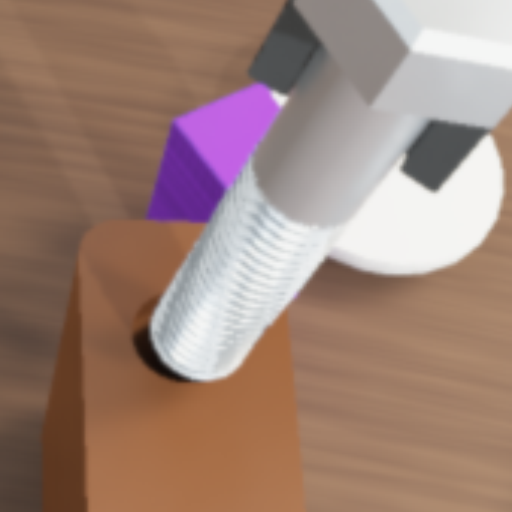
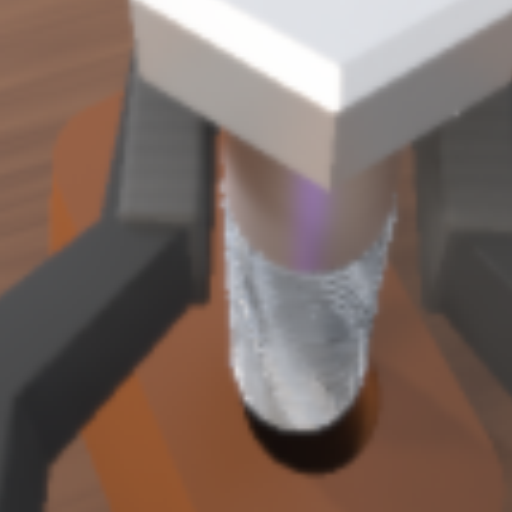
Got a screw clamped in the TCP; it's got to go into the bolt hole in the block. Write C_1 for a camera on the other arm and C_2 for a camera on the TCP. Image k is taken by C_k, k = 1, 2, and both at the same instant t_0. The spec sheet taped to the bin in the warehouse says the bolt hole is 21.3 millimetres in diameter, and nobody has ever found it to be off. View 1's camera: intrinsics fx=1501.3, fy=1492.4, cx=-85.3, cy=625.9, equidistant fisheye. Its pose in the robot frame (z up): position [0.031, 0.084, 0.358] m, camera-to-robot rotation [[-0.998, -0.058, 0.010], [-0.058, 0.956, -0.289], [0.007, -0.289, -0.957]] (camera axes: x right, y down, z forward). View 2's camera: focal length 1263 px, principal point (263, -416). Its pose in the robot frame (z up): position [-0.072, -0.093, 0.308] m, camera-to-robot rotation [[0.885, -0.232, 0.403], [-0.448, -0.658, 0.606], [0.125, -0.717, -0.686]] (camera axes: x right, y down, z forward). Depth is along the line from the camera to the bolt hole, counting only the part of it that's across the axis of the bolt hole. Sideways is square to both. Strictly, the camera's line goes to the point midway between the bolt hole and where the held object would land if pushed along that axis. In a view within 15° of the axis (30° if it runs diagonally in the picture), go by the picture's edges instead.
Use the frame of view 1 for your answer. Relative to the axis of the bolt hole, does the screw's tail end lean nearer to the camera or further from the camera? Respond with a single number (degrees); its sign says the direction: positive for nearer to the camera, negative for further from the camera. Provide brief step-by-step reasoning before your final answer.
If it were straight, the screw would be seen about 30° from end-on
It's seen about 30° from end-on
Its tail end leans 30 - 30 = 0°
=> 0

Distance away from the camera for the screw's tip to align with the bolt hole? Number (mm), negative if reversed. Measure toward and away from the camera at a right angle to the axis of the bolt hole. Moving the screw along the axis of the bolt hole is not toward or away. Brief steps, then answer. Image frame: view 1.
View 1: leading end at (197, 335), bolt hole at (183, 336)
View 2: leading end at (298, 355), bolt hole at (311, 390)
Let g be the gap along the axis, d the offset away from view 1's camera, and s the offset to the right in view 1
s ≈ 2.6 mm
In view 1 it looks 1.1 mm out along the axis: 0.5 g + 0.87 d - 0.01 s = 1.1
In view 2 it looks 2.7 mm out along the axis: 0.29 g - 0.73 d - 0.62 s = 2.7
Solving: g = 7.4 mm, d = -3.0 mm
=> 3.0

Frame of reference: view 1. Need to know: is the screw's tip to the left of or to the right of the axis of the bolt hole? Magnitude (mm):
2.6 mm right

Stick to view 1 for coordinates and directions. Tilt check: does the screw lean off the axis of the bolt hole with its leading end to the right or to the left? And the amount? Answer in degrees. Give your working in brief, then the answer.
Leading end at (197, 335)
50 mm back along its center line: (280, 217)
If it were straight, that would be at (248, 198)
The difference has a component of 36.5 px to the right
At about 5.97 px/mm, that's 36.5 / 5.97 = 6.1 mm
Its tail end leans asin(6.1 / 50) = 7° that way, so its leading end points to the left
=> 7 degrees left
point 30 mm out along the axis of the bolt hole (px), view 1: (210, 261)
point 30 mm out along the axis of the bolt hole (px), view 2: (344, 326)
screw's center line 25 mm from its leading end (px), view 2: (302, 297)
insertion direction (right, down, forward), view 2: [-0.13, 0.72, 0.69]
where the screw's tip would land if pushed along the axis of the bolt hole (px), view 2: (291, 370)
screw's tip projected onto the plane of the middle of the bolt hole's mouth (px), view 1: (190, 352)
